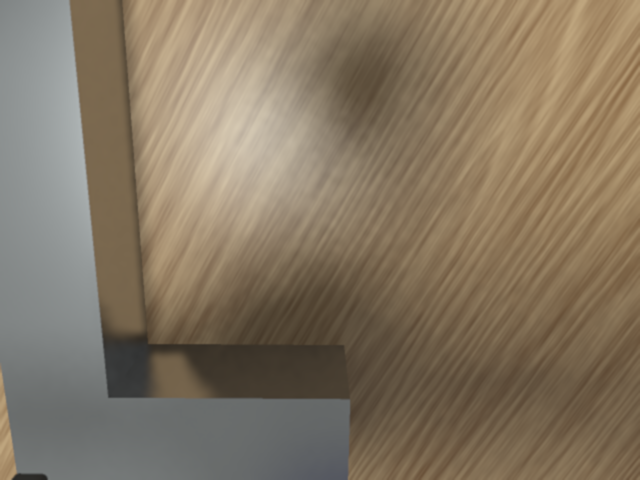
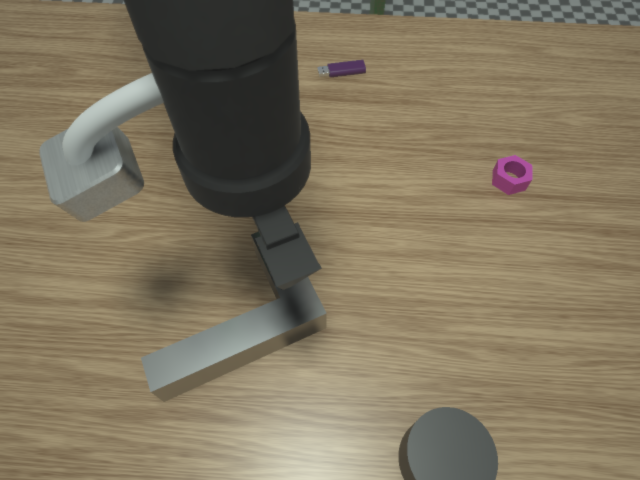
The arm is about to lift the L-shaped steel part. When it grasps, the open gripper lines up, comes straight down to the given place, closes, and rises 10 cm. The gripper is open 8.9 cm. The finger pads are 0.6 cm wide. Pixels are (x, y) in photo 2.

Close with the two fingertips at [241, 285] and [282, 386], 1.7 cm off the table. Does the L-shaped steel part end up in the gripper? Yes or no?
Yes
